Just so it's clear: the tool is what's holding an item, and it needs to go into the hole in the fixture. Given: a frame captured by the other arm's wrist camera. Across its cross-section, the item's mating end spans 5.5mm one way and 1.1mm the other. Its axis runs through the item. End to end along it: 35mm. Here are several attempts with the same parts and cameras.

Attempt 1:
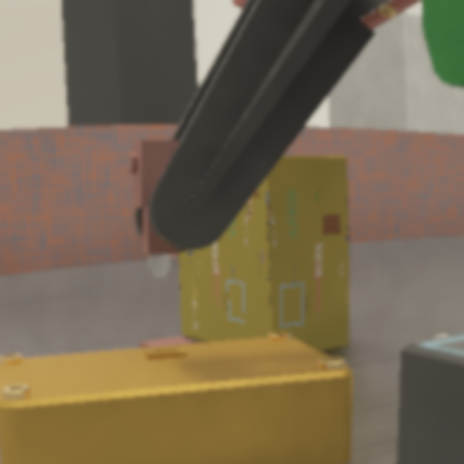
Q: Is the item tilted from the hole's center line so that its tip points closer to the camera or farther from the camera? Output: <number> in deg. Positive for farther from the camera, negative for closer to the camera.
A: 2

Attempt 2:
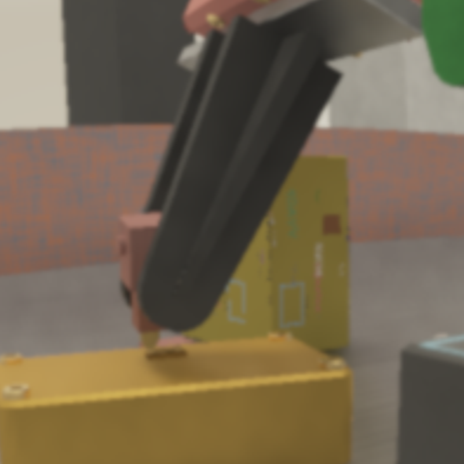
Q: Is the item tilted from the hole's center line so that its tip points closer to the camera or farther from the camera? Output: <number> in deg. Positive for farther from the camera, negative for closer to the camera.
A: 12
